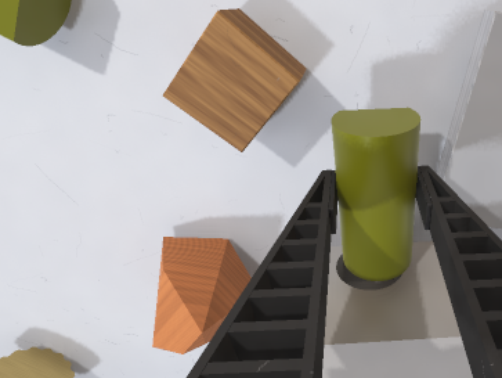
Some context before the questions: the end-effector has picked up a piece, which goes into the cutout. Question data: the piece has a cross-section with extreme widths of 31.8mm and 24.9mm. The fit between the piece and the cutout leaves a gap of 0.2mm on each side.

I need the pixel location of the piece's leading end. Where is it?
(377, 254)
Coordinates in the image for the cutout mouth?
(369, 265)
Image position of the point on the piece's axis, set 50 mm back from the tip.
(376, 159)
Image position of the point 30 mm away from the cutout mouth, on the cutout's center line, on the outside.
(368, 211)
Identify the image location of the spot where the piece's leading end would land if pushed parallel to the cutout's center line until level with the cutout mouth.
(377, 265)
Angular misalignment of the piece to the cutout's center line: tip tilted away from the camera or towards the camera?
away
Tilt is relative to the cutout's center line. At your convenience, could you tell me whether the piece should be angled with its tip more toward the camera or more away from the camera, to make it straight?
Toward
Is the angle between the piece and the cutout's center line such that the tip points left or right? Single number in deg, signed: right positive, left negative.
0
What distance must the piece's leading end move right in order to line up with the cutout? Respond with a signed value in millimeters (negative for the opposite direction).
-3.5
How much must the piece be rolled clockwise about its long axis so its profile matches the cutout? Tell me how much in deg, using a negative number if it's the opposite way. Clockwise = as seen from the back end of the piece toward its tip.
-1
